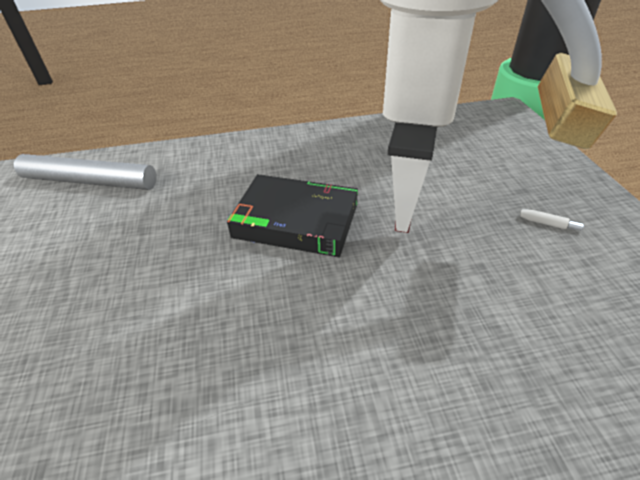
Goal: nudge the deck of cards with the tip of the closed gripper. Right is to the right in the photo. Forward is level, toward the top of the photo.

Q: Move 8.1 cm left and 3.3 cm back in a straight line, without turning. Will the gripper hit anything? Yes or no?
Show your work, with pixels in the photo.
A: Path of the gripper's tip: (402, 226) to (293, 260)
Height above the table: 1.2 cm to 1.2 cm
After 4.6 cm, a finger hits the deck of cards at (341, 235).
Answer: Yes
